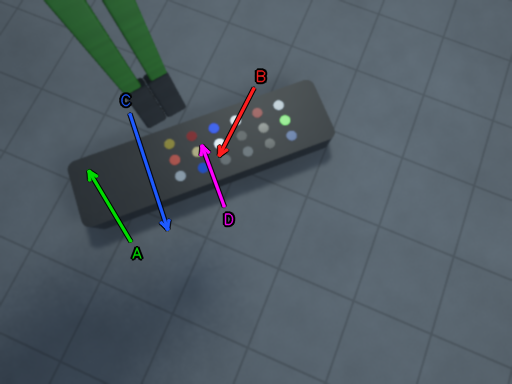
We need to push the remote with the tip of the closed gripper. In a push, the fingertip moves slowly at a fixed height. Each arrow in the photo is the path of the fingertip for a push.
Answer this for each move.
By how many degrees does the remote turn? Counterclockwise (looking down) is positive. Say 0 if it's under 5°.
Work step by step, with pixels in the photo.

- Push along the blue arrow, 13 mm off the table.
Center of mass: (205, 154)
Path: (130, 114) to (167, 229)
Looking along the push, its line passes 40 mm right of the center of mass.
Pushing on the right turns it counterclockwise.
Answer: 38
